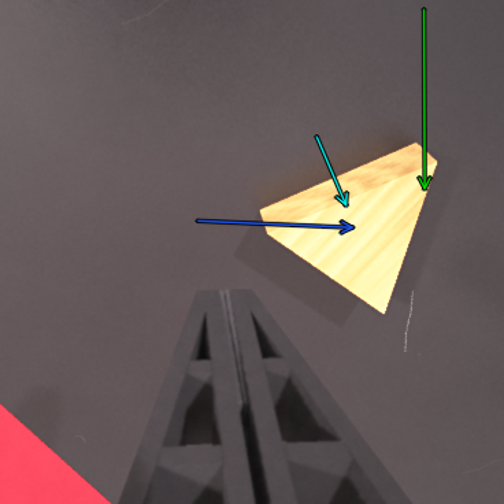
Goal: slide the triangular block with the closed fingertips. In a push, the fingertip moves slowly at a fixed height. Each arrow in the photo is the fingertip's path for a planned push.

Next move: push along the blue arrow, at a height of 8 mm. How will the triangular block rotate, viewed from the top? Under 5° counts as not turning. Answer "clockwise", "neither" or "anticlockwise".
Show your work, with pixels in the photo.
The push goes from (197, 220) to (352, 227).
In the photo, it goes mostly right.
The center of mass is at (354, 226).
The push's line passes through the center of mass.
Pushing right, through the center of mass, slides it with almost no turn.
Answer: neither
